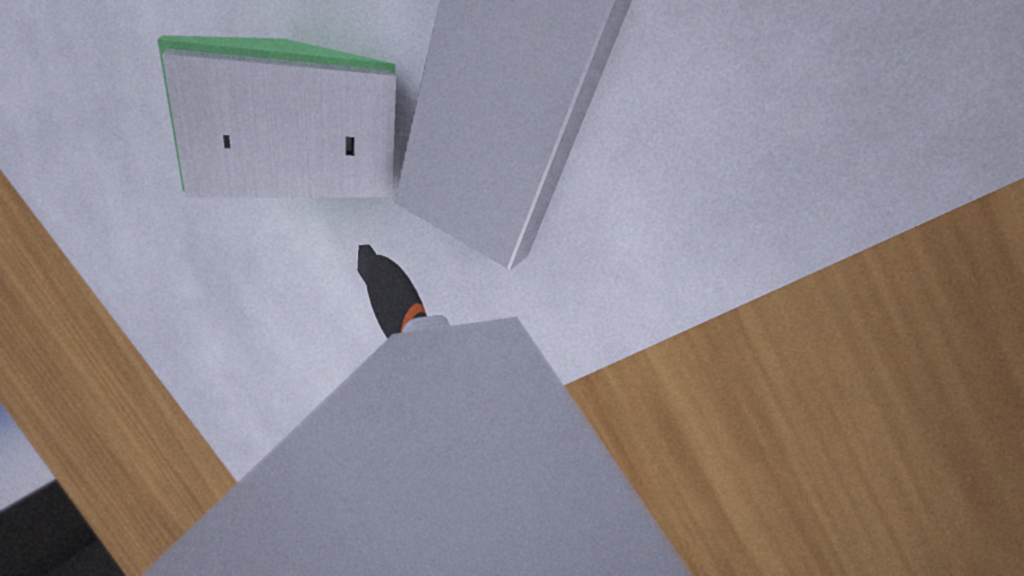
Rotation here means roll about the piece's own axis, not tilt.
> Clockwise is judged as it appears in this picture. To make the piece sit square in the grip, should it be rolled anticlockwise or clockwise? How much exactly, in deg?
Anticlockwise, 19°
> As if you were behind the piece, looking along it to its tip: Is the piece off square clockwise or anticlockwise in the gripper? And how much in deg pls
Clockwise, 19°
